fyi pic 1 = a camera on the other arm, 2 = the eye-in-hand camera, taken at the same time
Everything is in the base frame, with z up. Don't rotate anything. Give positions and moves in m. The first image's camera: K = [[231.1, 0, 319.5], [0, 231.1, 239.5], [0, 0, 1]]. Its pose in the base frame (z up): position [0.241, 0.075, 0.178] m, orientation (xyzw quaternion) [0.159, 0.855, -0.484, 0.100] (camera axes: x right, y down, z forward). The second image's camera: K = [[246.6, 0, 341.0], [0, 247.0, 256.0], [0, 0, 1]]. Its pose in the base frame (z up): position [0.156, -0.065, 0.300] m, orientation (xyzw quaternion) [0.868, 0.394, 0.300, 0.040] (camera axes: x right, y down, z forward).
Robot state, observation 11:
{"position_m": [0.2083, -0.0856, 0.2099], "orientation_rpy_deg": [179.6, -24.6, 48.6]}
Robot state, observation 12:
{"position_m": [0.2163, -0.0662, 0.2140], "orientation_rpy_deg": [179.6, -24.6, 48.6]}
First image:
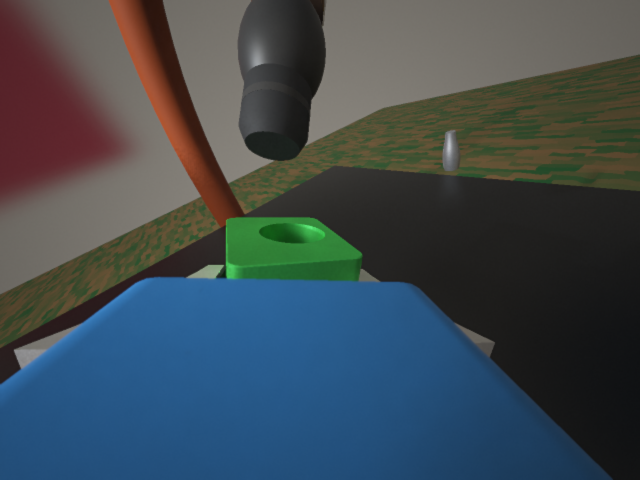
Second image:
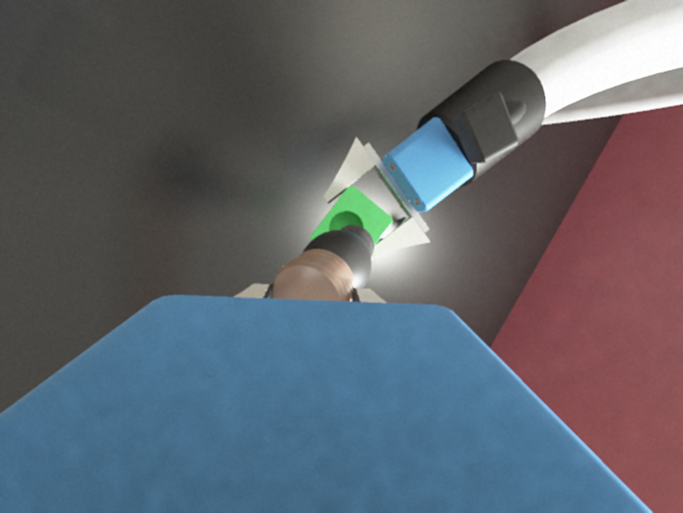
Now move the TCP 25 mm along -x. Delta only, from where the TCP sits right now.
[-0.0250, 0.0000, 0.0000]
